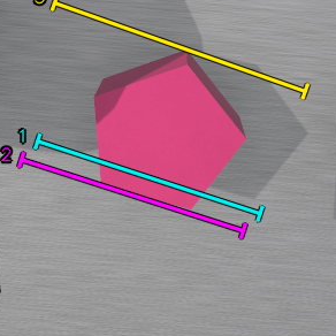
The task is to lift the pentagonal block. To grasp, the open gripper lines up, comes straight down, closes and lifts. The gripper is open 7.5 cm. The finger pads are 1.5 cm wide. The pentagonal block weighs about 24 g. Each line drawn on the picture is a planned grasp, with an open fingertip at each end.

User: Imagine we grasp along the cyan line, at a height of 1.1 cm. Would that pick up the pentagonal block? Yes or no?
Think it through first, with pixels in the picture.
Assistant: Open fingertips: (37, 141) and (260, 213)
Way in: clear.
The fingers overlap it by 0.8 cm from their tips.
Width at the pads: 3.5 cm
Once gripped, the pads press on it about 20° from head-on.
Weight: about 24 g
Center of mass: (164, 129), 1.6 cm horizontally from the middle of where it's gripped
The pads can hold that.
Answer: Yes
